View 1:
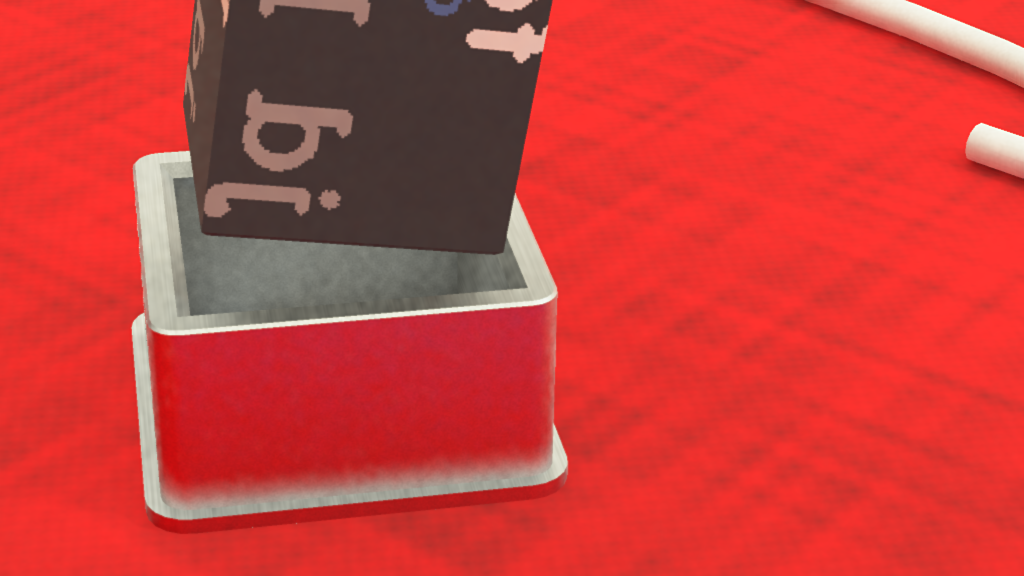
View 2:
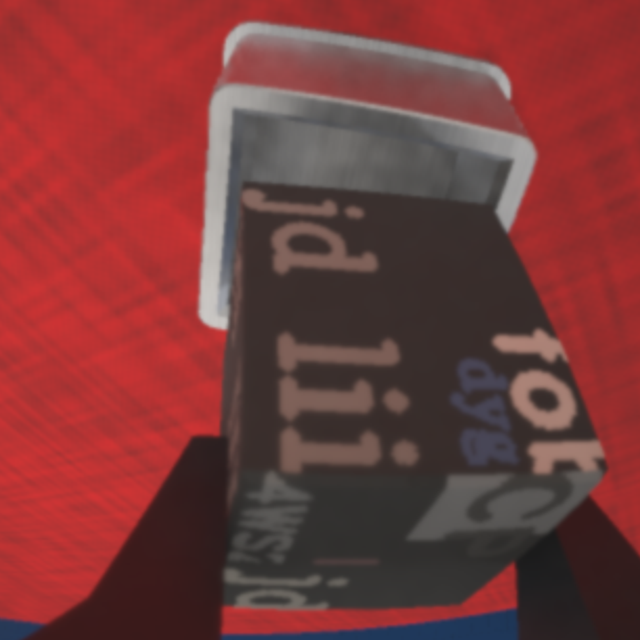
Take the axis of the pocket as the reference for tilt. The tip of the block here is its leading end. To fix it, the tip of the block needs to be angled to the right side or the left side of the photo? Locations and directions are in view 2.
It needs to be angled to the right side.
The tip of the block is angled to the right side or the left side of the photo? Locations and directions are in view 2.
It is angled to the left side.
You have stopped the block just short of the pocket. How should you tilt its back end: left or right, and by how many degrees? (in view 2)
Left, 9°
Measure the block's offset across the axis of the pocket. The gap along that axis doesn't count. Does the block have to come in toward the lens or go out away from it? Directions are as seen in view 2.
in
